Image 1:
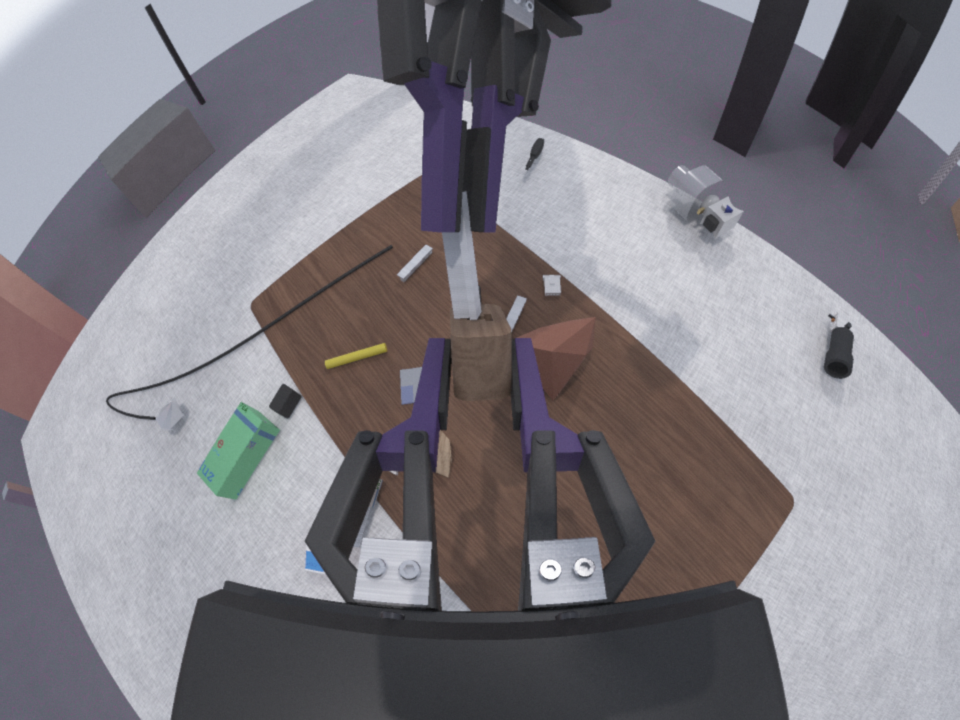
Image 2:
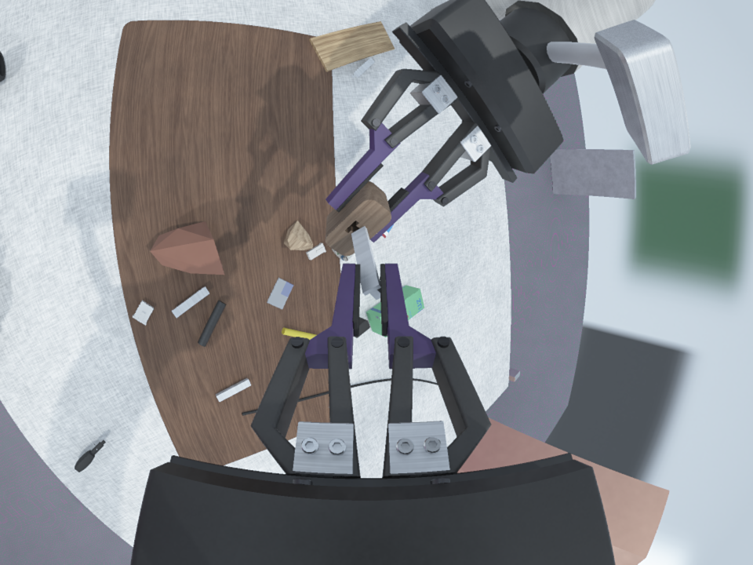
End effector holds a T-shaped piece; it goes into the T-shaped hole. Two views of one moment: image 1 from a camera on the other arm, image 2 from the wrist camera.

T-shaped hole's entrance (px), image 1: [479, 317]
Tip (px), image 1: [467, 316]
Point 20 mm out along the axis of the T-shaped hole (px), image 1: [478, 263]
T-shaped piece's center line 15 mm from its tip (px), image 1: [461, 276]
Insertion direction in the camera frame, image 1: [0.02, 0.92, 0.38]
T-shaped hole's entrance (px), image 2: [356, 229]
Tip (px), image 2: [362, 234]
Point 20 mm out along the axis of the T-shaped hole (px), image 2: [357, 251]
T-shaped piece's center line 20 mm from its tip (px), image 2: [367, 258]
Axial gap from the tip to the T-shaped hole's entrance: 0.9 mm
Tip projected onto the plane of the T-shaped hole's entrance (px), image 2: [361, 233]
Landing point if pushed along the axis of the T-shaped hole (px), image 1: [467, 318]
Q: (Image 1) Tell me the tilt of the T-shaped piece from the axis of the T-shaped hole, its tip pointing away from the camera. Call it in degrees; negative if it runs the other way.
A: 1
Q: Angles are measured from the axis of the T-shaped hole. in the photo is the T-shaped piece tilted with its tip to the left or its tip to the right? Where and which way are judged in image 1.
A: right
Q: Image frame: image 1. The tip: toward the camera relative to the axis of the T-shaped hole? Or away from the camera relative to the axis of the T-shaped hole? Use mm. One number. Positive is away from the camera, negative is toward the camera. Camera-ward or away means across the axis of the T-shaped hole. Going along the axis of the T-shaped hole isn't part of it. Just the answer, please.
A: -0.3
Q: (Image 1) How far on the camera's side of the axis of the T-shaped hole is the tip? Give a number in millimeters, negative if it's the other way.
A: 0.3
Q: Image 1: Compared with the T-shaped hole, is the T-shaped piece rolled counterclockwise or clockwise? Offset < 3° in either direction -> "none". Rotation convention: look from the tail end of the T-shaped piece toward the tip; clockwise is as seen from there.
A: Clockwise
